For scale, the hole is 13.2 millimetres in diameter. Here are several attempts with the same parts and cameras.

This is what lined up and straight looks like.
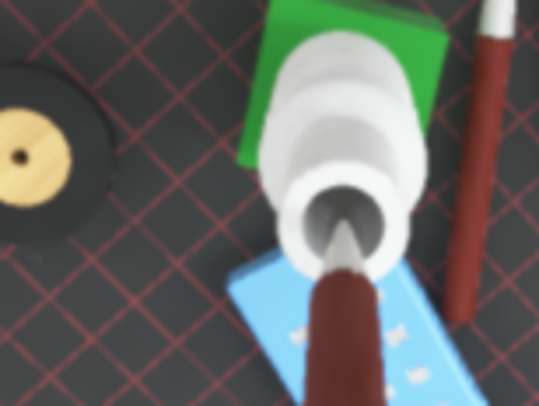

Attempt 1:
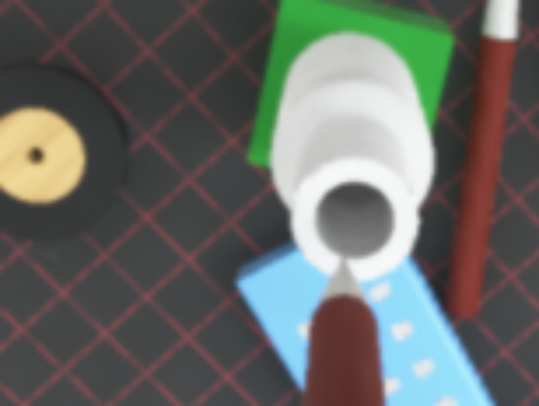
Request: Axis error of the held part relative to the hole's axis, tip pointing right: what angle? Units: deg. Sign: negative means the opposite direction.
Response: 0
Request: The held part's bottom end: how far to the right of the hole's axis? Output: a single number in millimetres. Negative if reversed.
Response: -2.1
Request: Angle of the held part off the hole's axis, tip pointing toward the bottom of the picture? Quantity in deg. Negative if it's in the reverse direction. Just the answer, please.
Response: 3
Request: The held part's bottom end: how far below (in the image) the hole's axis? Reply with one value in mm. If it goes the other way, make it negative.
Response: 4.5
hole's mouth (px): (355,220)
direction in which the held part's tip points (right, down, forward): [-0.13, -0.27, 0.95]
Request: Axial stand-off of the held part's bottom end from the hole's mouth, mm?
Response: Unclear from nearly end-on: about 0 to 16 mm. A look from the side would settle it.

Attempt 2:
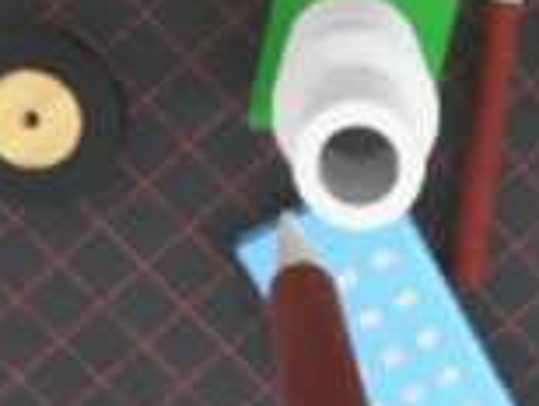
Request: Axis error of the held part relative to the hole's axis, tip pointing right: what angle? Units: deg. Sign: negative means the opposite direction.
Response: -4
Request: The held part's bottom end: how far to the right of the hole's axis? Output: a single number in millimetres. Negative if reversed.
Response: -11.3
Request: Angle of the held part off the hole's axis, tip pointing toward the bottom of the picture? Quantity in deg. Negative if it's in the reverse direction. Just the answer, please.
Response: -1
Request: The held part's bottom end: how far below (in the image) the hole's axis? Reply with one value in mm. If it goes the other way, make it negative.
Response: 6.7
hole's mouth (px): (358,166)
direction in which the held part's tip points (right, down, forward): [-0.20, -0.34, 0.92]
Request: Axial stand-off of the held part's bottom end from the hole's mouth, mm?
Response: Unclear from nearly end-on: about 0 to 11 mm. A look from the side would settle it.

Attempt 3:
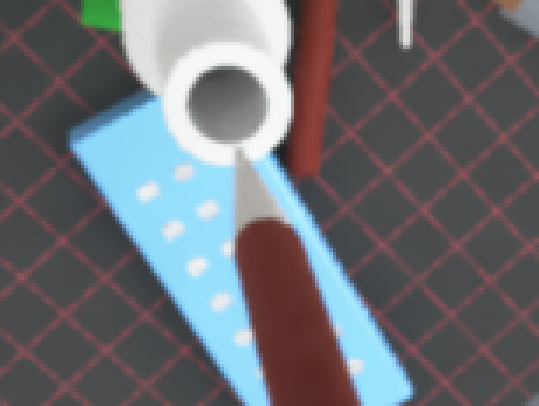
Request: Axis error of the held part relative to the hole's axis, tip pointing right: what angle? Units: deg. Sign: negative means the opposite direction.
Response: 0
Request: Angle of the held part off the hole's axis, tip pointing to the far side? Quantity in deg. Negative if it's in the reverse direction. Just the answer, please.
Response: 0
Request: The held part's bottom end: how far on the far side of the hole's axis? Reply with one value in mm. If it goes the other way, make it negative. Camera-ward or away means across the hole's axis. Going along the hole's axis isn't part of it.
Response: 1.7
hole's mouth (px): (227,105)
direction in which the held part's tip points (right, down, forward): [-0.26, -0.42, 0.87]
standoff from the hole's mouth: 19.9 mm

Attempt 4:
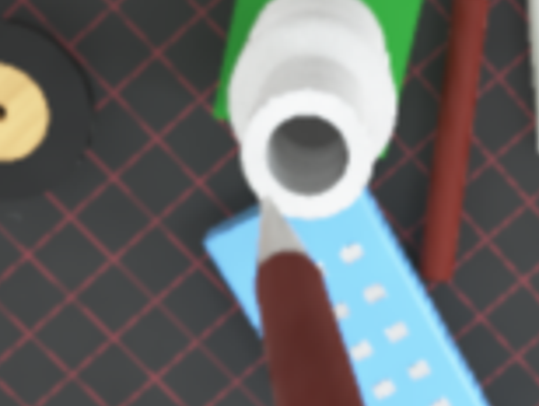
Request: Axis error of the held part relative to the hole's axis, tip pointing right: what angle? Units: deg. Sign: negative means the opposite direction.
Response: -6
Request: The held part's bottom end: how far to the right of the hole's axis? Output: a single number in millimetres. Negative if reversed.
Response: -6.2
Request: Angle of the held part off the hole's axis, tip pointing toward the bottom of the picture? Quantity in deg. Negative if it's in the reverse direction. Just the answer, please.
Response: -2
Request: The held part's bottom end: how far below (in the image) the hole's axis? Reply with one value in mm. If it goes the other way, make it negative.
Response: 5.6
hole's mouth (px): (307,155)
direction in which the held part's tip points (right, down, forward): [-0.23, -0.36, 0.90]
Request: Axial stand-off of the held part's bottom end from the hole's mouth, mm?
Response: Unclear from nearly end-on: about 0 to 12 mm. A look from the side would settle it.

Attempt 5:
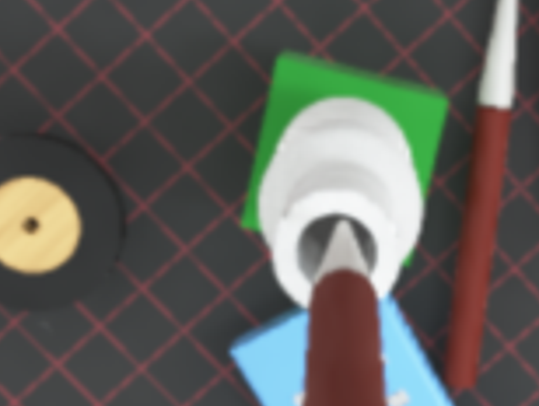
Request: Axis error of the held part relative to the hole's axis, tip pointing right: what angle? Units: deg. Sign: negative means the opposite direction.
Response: -1
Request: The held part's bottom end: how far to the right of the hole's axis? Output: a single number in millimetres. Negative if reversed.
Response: 1.3
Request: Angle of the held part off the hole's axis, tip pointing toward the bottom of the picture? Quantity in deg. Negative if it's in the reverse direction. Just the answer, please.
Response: -5
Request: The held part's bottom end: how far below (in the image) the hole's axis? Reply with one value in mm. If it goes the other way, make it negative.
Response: -5.2
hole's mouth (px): (336,253)
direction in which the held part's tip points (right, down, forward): [-0.13, -0.33, 0.94]
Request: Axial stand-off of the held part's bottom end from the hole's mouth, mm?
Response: Unclear from nearly end-on: about 0 to 12 mm. A look from the side would settle it.

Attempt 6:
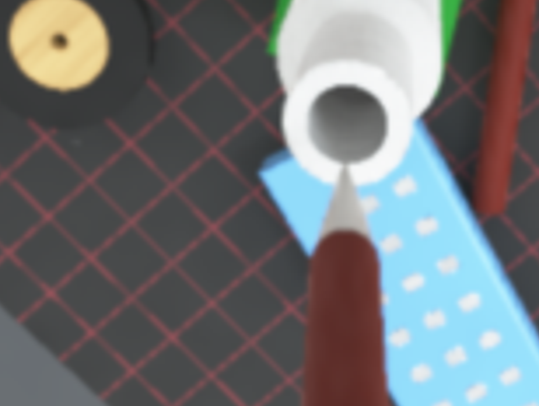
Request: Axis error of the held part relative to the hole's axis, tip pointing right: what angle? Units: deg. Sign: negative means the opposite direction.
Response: -3
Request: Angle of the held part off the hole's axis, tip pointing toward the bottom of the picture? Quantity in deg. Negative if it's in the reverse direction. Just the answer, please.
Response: 0
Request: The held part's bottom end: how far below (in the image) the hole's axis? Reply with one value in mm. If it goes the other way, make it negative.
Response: 4.3
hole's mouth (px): (347,124)
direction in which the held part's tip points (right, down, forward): [-0.12, -0.40, 0.91]
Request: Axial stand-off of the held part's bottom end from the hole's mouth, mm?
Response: Unclear from nearly end-on: about 0 to 17 mm. A look from the side would settle it.

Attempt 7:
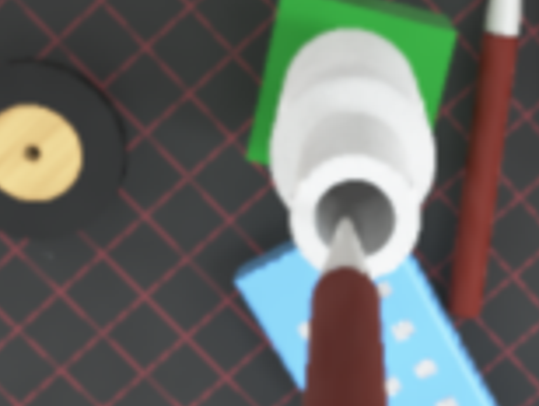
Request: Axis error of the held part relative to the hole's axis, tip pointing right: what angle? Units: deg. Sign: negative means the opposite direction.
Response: 0
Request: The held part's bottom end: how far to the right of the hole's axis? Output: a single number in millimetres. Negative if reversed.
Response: -1.4
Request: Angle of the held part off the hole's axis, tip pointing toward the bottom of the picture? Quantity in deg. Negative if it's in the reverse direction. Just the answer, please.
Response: 0
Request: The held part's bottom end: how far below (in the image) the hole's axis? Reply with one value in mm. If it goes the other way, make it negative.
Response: -0.5
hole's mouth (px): (354,219)
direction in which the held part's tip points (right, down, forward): [-0.12, -0.33, 0.94]
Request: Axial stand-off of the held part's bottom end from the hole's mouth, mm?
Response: Unclear from nearly end-on: about 0 to 11 mm. A look from the side would settle it.
